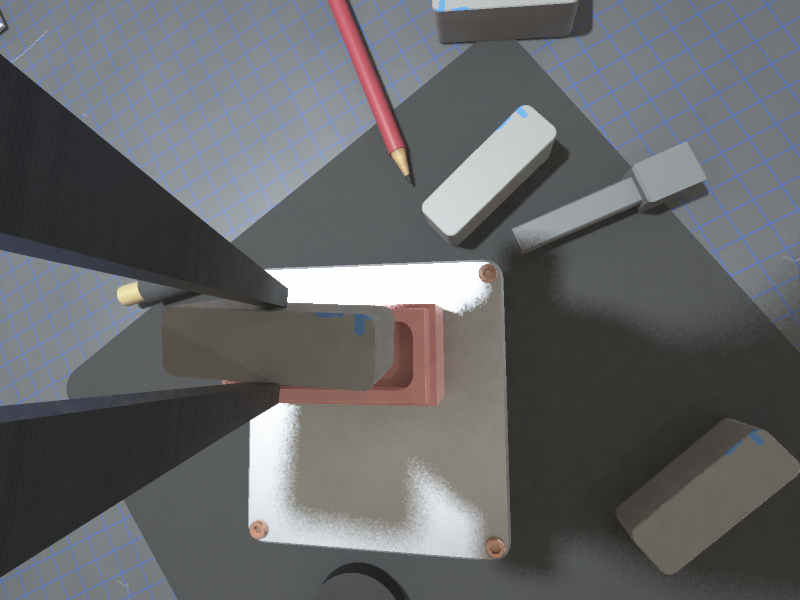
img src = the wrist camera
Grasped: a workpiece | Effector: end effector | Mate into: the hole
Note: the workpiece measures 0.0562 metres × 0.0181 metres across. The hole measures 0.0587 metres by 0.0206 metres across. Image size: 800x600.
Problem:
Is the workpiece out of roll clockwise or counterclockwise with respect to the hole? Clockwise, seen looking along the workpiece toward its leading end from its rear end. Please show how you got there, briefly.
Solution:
Across its leading end, its midline runs from [297, 365] to [297, 302]
Matched to the hole, that would run from [299, 365] to [295, 302]
So it's rolled about 4° clockwise
=> Clockwise

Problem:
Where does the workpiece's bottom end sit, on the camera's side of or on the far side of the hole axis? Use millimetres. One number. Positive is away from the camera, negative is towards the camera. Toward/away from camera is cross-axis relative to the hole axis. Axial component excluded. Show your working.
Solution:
Leading end at [297, 334], hole at [319, 355]
Gap along the axis ≈ 12.7 mm
Pushed straight in, it lands at [313, 334]
Its miss has a component of 4.6 px away from the camera
Scale that way ≈ 3.06 px/mm
Offset = 4.6 / 3.06 = 1.5 mm
=> 1.5

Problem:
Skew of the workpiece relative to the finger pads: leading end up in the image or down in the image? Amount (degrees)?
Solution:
12 degrees up

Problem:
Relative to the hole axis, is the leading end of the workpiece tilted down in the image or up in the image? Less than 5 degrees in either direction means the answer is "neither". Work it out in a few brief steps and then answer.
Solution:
Leading end at [297, 334]
20 mm back along its center line: [264, 346]
If it were straight, that would be at [265, 333]
The difference has a component of 13.0 px down in the image
At about 4.13 px/mm, that's 13.0 / 4.13 = 3.1 mm
Its rear end leans asin(3.1 / 20) = 9° that way, so its leading end points up in the image
=> Up

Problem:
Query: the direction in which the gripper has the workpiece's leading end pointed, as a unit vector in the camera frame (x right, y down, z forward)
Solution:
[0.20, -0.08, 0.98]
